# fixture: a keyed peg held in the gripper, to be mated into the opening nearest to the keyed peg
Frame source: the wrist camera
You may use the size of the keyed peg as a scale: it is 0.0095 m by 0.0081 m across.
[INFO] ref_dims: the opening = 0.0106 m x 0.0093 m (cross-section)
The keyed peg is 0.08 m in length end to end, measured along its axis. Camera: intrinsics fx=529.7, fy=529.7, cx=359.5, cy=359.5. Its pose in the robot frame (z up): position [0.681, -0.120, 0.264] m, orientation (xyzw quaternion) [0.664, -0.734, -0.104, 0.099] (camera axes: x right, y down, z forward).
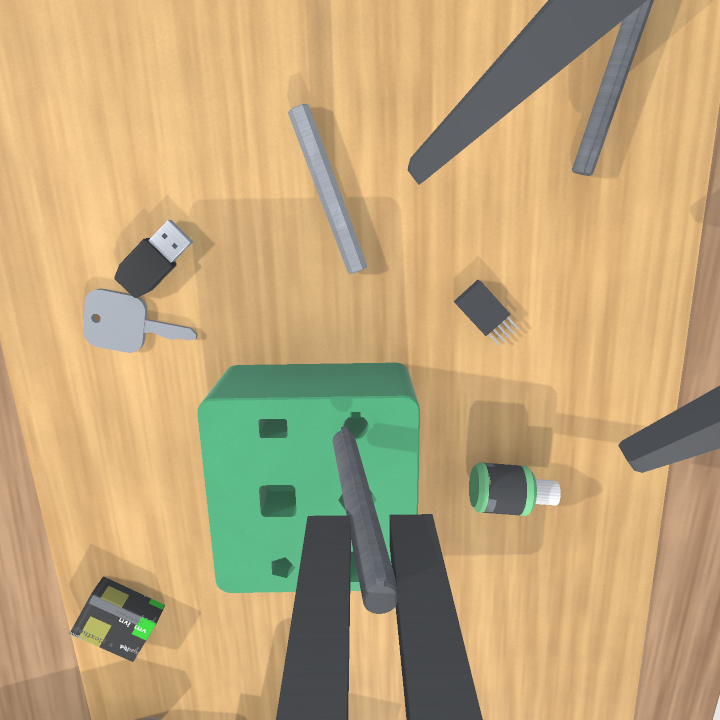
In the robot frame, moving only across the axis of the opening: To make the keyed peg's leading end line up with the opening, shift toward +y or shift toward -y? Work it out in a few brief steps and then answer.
Move to the right ≈ 4.4 mm, along [-0.13, -0.99, 0.00]
Move further from the camera ≈ -1.9 mm, along [-0.99, 0.13, 0.00]
y: 4.4 × -0.99 + -1.9 × 0.13 = -4.6 mm
Answer: -y
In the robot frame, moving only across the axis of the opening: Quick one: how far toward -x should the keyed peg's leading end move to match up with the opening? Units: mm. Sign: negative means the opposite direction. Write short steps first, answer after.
Move to the right ≈ 4.4 mm, along [-0.13, -0.99, 0.00]
Move further from the camera ≈ -1.9 mm, along [-0.99, 0.13, 0.00]
x: 4.4 × -0.13 + -1.9 × -0.99 = 1.3 mm
Answer: -1.3
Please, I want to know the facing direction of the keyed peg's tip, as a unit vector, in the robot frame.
[0.02, 0.12, -0.99]
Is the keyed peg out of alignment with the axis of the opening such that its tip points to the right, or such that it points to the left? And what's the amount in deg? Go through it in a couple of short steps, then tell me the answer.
Tip at [343, 439]
50 mm back along its center line: [362, 519]
If it were straight, that would be at [339, 519]
The difference has a component of 23.1 px to the right
At about 3.71 px/mm, that's 23.1 / 3.71 = 6.2 mm
Its tail end leans asin(6.2 / 50) = 7° that way, so its tip points to the left
Answer: 7° left
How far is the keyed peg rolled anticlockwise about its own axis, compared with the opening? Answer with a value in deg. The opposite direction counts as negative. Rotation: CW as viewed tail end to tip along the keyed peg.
0
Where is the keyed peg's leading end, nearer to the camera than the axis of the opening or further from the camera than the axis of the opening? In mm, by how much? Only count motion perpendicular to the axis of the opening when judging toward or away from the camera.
1.9 mm further
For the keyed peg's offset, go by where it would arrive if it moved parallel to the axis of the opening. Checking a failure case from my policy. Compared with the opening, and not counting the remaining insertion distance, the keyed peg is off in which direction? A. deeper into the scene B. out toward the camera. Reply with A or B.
A
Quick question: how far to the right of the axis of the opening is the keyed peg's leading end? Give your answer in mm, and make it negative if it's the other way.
-4.4
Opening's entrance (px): [356, 427]
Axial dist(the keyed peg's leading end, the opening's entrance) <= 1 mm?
No
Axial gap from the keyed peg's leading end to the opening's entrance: 7.0 mm
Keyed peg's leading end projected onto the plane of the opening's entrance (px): [344, 431]
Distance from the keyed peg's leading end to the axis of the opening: 4.8 mm
